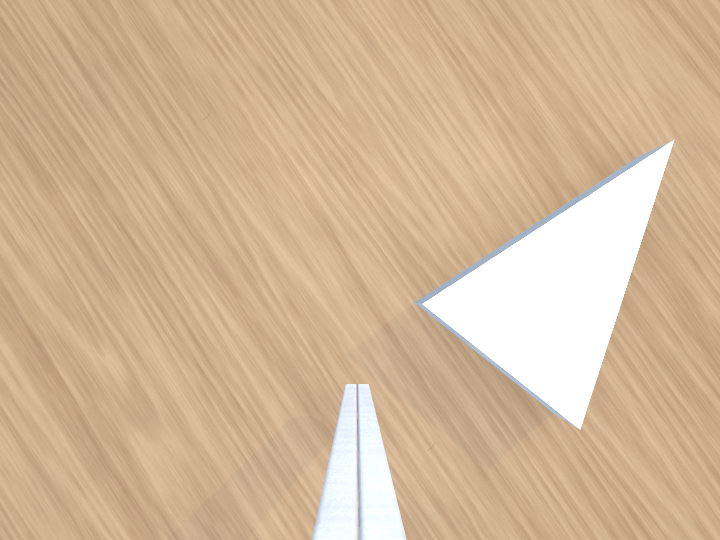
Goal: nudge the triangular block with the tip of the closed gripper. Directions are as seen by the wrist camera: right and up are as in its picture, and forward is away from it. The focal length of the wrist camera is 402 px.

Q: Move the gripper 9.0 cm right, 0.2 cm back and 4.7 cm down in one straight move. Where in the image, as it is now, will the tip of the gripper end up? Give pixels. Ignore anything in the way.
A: (622, 539)

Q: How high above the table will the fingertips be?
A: 1.1 cm

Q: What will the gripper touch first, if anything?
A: Nothing
